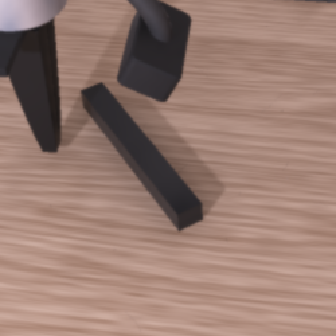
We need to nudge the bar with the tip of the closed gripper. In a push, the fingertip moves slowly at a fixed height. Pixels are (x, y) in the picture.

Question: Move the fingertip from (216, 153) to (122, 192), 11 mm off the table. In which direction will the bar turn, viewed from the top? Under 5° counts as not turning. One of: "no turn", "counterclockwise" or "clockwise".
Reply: clockwise
